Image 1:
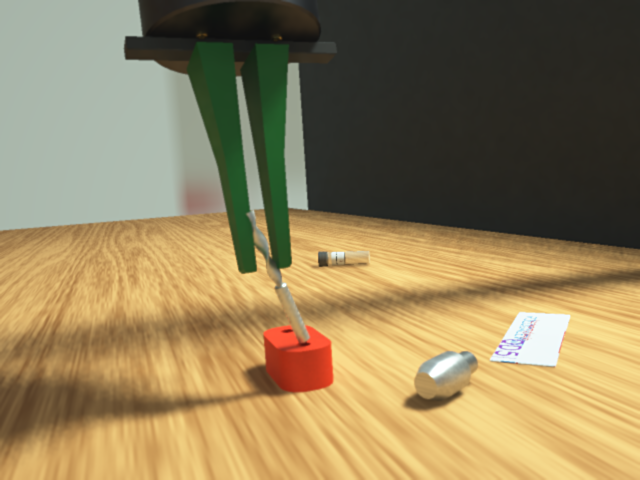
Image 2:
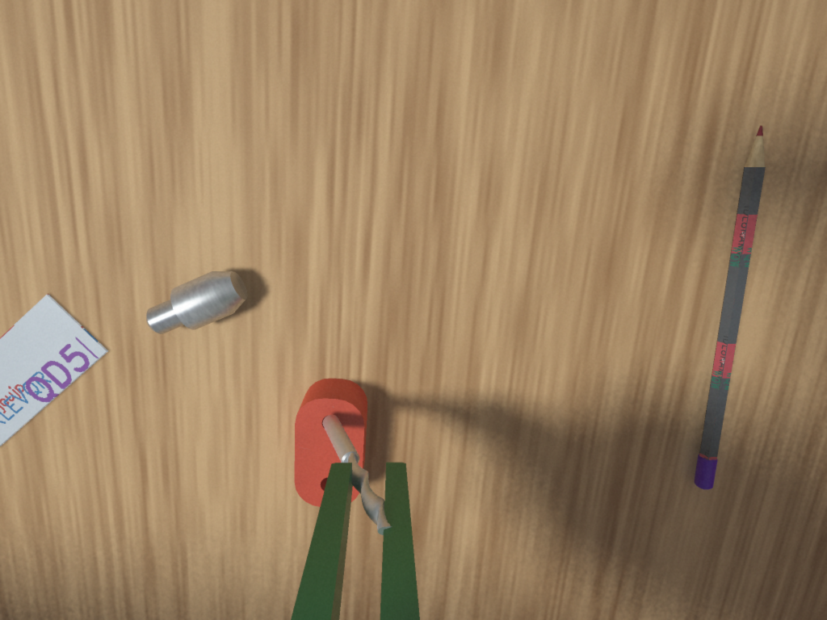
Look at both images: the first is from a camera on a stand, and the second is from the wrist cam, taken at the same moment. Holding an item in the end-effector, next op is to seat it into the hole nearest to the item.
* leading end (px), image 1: [304, 340]
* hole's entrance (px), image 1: [303, 344]
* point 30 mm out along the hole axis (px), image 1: [299, 281]
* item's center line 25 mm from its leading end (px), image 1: [283, 294]
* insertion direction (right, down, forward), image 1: [0.06, 0.99, 0.11]
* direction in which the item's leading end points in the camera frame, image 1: [0.37, 0.89, 0.26]
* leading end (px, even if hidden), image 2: [330, 421]
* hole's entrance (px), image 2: [331, 423]
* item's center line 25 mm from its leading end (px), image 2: [347, 453]
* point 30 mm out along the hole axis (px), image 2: [318, 467]
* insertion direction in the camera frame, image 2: [-0.02, -0.26, 0.96]
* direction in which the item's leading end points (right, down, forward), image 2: [-0.37, -0.23, 0.90]
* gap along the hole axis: 2.4 mm
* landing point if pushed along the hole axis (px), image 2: [331, 418]
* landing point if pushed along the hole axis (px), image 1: [304, 345]

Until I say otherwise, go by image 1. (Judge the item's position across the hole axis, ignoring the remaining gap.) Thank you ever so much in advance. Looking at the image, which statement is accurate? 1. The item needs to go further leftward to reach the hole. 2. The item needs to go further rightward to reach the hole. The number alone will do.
1

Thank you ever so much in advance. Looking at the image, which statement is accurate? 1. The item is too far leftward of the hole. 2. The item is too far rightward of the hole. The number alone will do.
2

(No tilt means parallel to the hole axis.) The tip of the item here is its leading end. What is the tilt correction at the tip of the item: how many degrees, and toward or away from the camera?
8° toward the camera

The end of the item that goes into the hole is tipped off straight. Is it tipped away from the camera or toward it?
away

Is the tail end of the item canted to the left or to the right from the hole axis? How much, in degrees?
19° left

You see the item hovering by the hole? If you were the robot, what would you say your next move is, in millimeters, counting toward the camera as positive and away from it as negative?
-2.0 mm

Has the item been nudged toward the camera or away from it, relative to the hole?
Toward it

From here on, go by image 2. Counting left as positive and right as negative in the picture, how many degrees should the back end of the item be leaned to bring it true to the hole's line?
19°

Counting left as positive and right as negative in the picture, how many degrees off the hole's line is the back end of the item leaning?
-19°
